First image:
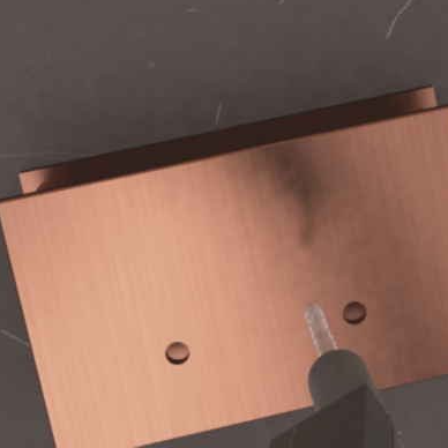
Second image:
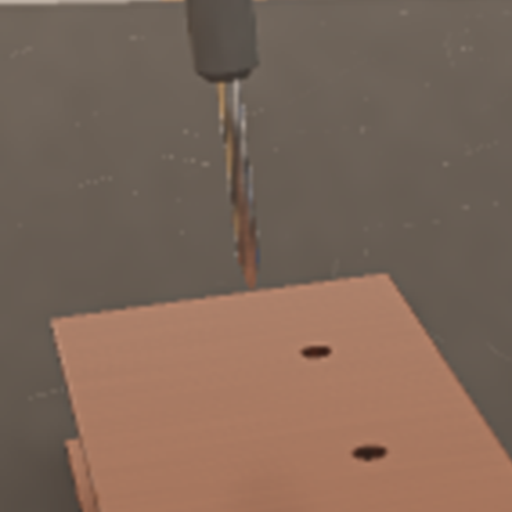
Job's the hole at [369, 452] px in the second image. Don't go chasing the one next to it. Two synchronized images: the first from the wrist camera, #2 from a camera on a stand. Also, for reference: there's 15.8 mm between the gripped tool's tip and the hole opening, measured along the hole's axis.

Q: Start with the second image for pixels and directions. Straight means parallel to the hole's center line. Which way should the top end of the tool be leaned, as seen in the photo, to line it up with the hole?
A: Right
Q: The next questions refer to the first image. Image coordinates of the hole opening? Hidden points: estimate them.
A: [177, 353]
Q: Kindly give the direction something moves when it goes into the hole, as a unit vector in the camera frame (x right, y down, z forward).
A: [-0.10, -0.11, 0.99]
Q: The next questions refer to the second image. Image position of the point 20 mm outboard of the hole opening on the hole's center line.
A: [362, 326]
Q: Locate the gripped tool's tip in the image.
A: [252, 290]
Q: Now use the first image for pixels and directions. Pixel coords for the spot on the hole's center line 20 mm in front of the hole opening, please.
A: [171, 398]
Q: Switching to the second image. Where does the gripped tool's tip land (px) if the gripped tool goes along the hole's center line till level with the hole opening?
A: [259, 383]
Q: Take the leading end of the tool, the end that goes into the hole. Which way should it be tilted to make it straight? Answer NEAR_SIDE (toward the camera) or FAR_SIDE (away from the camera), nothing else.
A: FAR_SIDE
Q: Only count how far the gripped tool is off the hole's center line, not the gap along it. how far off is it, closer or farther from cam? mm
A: farther, 28 mm
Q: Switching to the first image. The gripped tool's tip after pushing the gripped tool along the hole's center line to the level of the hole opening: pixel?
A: [303, 274]
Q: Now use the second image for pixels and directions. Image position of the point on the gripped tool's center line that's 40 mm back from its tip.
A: [222, 34]
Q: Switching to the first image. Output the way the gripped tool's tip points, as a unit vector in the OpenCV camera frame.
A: [-0.15, -0.08, 0.99]
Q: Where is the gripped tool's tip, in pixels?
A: [309, 303]
